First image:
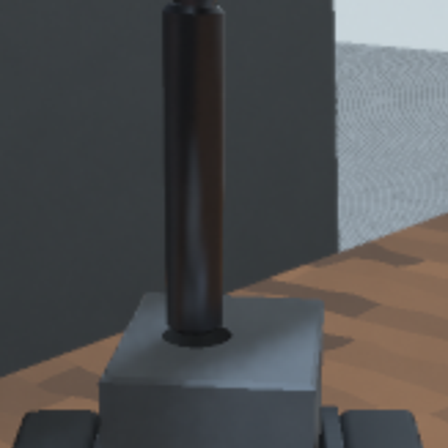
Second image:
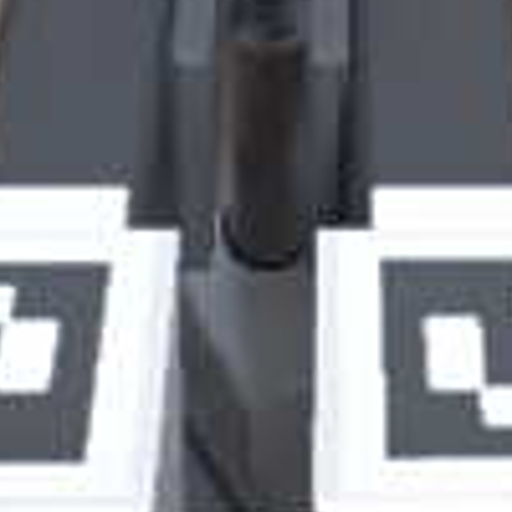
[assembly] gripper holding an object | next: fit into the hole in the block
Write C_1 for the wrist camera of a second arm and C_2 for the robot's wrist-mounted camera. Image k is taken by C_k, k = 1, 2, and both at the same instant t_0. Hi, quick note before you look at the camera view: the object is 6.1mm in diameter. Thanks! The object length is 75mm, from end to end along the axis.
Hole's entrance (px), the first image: (197,335)
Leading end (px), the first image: (194,327)
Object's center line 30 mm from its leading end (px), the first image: (193,43)
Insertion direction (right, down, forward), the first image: [-0.03, 0.92, 0.39]
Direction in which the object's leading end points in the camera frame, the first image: [-0.04, 0.92, 0.39]
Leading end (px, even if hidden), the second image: (269,229)
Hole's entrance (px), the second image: (267,228)
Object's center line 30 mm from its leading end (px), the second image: (271,36)
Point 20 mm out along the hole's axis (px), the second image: (266,107)
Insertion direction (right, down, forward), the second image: [-0.06, 0.61, 0.79]
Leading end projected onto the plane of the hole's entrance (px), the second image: (269,235)
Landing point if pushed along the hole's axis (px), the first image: (194,337)
